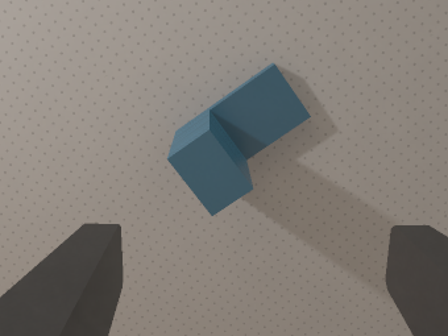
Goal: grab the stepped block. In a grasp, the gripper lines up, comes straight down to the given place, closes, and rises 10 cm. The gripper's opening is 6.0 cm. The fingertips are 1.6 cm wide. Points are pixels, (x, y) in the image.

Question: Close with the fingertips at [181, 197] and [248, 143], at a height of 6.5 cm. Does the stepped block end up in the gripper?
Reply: Yes
